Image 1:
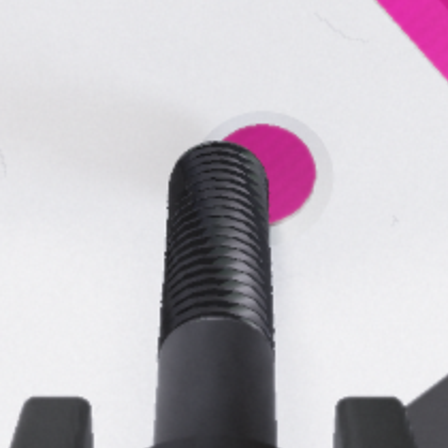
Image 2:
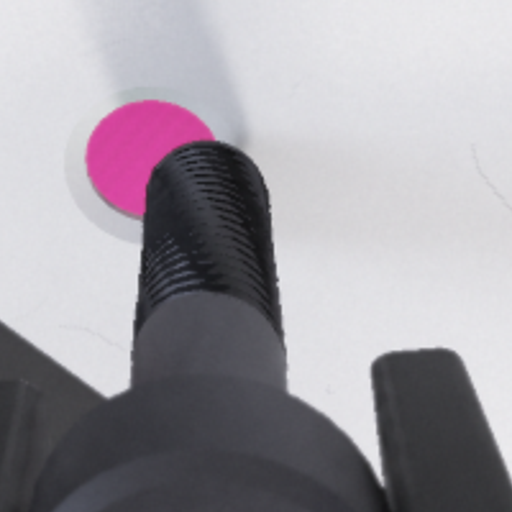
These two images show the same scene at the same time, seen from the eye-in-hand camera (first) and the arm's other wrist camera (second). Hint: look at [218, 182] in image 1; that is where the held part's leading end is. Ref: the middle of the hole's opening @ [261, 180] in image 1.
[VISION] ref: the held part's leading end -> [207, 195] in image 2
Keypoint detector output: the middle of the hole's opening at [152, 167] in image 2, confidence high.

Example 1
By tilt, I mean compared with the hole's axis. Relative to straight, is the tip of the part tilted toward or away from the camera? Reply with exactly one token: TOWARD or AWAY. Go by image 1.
TOWARD

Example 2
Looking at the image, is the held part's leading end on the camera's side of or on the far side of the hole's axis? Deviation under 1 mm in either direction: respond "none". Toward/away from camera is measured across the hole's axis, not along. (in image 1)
Camera's side

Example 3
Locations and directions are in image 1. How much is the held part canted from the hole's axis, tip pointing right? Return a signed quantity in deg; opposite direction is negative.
1

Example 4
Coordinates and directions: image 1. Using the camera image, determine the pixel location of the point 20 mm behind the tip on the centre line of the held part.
[217, 279]

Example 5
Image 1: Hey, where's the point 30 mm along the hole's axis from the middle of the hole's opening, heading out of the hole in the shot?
[270, 296]

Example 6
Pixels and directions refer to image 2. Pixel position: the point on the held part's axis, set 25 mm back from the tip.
[208, 310]

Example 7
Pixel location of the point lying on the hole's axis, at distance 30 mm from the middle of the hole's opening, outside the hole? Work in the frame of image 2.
[143, 345]

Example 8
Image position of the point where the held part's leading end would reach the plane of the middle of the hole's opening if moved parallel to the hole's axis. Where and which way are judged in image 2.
[206, 176]

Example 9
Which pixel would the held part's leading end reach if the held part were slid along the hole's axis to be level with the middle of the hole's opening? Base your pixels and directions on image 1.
[218, 169]
